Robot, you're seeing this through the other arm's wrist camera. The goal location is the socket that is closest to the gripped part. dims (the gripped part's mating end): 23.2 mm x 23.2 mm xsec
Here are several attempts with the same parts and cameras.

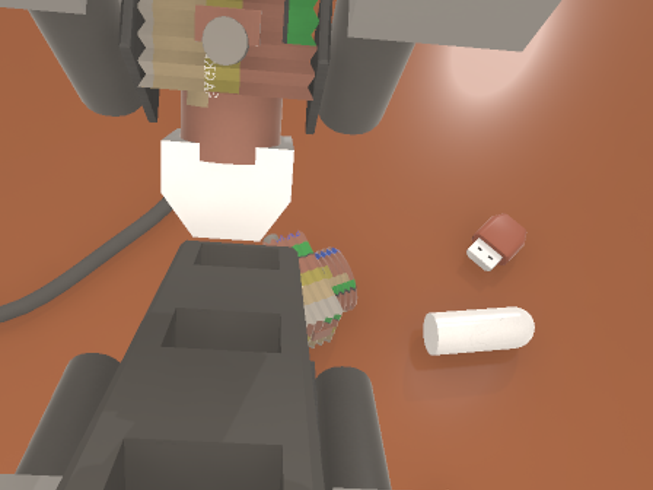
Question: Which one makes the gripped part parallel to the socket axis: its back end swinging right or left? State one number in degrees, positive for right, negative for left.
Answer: 0

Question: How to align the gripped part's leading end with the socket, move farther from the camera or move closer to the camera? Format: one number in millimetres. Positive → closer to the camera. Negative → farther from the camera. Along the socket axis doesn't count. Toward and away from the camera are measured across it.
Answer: 0.0

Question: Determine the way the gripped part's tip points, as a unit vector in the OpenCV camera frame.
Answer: [-0.08, 0.92, 0.38]

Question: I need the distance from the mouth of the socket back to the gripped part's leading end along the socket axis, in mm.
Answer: 20.7 mm

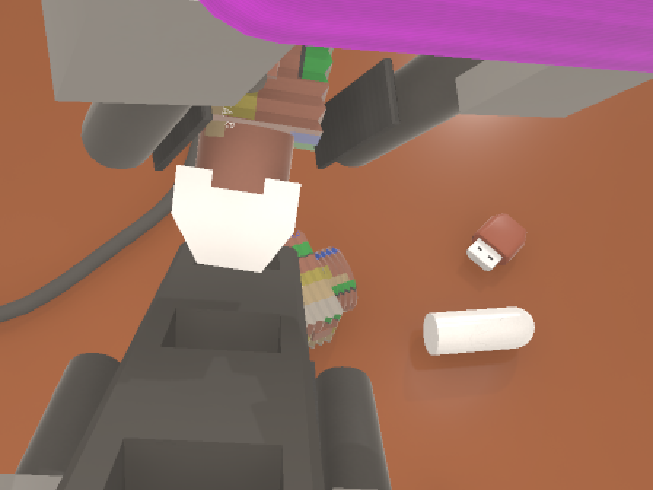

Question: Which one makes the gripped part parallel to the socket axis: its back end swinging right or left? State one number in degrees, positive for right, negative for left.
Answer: -5

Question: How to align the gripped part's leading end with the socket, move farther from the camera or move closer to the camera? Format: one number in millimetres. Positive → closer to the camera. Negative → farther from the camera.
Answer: 2.2

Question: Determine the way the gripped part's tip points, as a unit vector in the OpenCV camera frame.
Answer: [-0.15, 0.97, 0.18]

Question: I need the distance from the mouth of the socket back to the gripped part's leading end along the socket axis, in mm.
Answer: 13.1 mm
